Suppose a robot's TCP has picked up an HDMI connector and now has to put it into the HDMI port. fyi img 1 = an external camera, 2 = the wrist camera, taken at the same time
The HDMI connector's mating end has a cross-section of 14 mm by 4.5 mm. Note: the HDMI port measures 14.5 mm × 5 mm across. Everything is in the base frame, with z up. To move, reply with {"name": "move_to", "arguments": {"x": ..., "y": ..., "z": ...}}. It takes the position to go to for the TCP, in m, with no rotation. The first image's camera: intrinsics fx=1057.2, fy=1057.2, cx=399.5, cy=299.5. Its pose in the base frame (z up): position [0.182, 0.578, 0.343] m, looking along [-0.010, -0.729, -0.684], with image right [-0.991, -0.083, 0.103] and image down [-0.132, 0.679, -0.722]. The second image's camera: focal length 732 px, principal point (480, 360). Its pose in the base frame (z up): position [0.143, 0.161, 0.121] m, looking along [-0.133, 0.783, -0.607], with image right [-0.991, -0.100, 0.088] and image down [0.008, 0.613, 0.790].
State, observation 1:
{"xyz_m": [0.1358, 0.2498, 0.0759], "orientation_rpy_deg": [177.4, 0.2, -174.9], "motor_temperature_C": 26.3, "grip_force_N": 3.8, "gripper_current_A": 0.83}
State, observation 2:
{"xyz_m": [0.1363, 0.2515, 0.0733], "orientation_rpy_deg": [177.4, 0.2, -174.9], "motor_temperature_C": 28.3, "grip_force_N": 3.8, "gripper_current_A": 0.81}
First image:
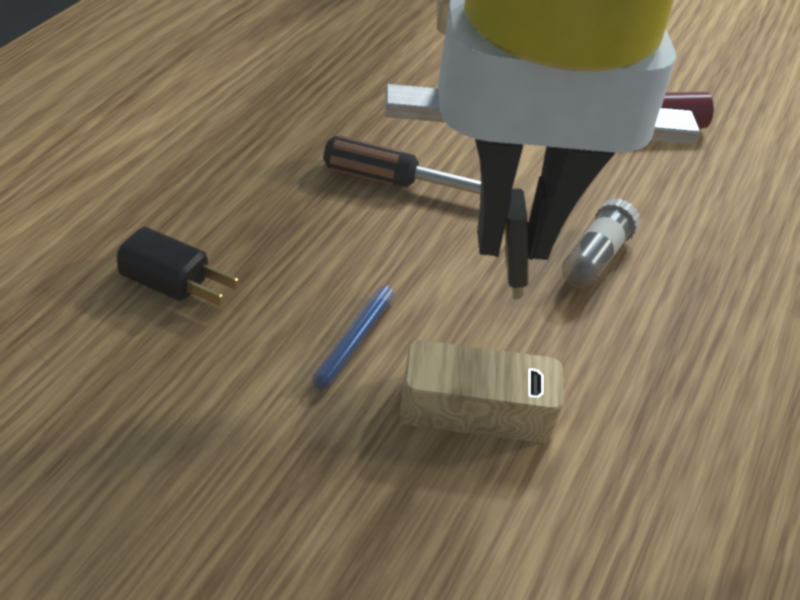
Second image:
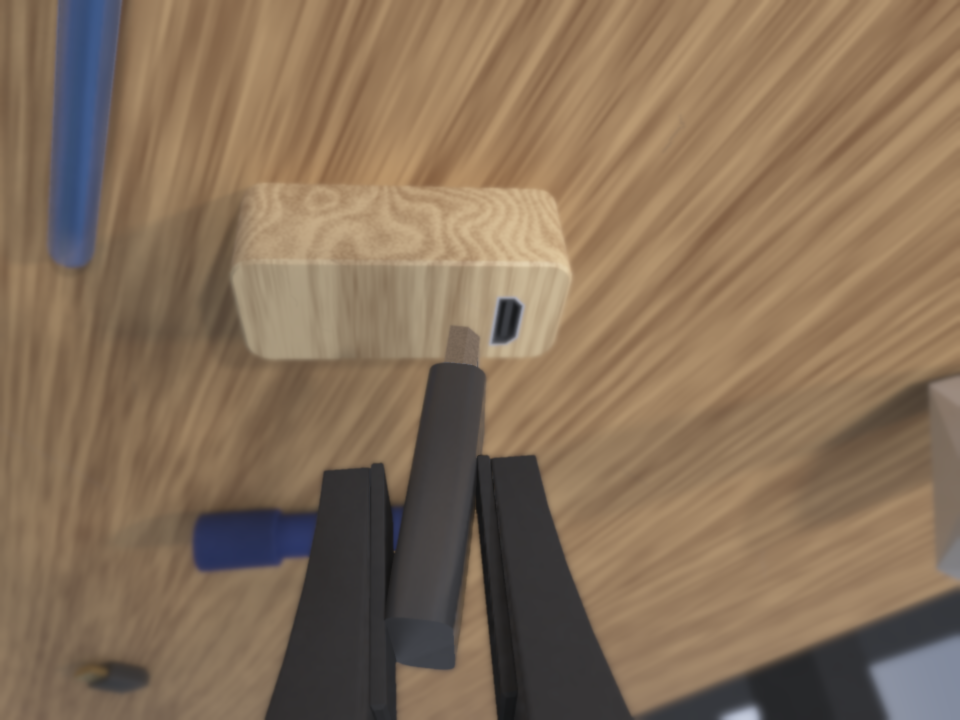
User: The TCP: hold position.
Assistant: {"name": "move_to", "arguments": {"x": 0.1363, "y": 0.2515, "z": 0.0733}}
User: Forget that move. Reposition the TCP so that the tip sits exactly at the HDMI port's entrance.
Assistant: {"name": "move_to", "arguments": {"x": 0.1232, "y": 0.2769, "z": 0.0447}}
